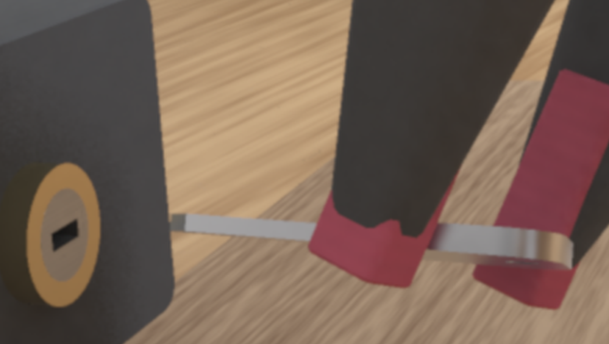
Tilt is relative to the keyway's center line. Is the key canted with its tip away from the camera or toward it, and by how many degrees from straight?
Tip toward the camera, 7°
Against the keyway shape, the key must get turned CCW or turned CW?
CCW
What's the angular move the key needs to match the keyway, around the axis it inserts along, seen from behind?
23 degrees counterclockwise
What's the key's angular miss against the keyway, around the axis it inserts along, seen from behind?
23 degrees clockwise
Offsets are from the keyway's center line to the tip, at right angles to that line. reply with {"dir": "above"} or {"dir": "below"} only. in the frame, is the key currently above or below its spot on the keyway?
{"dir": "above"}
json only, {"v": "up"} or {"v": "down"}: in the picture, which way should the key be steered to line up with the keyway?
{"v": "down"}
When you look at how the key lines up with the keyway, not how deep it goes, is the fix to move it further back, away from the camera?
No
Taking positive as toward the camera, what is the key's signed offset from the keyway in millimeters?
-6.2 mm
